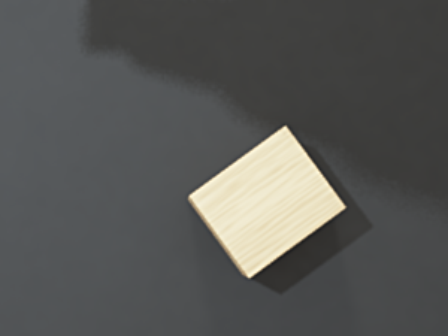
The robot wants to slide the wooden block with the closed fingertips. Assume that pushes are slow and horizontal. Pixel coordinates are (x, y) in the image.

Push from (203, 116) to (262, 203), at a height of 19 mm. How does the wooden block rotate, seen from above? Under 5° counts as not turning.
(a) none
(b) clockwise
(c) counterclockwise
a
